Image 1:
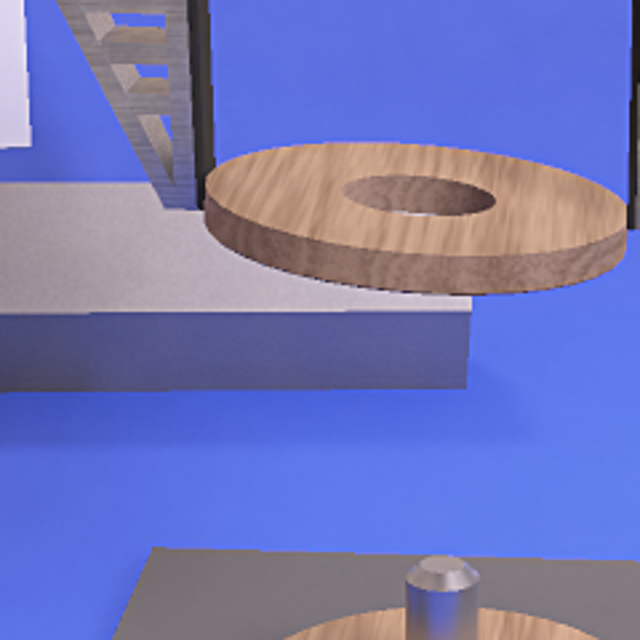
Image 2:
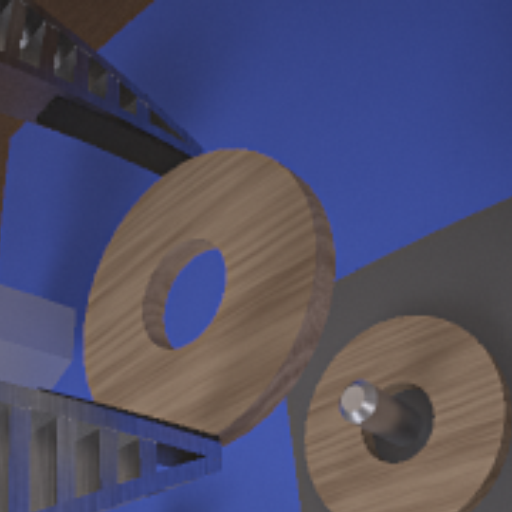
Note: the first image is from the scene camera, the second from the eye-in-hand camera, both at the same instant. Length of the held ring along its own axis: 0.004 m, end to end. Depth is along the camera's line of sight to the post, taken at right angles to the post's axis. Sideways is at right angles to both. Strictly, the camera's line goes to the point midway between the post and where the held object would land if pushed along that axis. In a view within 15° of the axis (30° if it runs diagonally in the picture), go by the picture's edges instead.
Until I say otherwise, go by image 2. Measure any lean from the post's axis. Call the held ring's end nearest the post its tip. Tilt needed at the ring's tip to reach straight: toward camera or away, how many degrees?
Toward, 3°
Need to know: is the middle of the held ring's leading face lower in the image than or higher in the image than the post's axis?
Higher
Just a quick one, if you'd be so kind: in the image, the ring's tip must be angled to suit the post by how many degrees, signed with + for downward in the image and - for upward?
+2°
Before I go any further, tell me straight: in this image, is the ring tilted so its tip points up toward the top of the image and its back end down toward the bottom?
Yes
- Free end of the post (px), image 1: x=442, y=564
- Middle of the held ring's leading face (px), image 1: x=416, y=233
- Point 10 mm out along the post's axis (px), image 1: x=443, y=479
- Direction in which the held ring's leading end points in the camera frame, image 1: [-0.09, 0.94, 0.34]
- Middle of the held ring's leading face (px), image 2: x=203, y=301
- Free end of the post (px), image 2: x=352, y=398
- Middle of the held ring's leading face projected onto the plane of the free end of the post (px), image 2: x=357, y=380
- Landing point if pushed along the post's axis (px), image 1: x=415, y=557
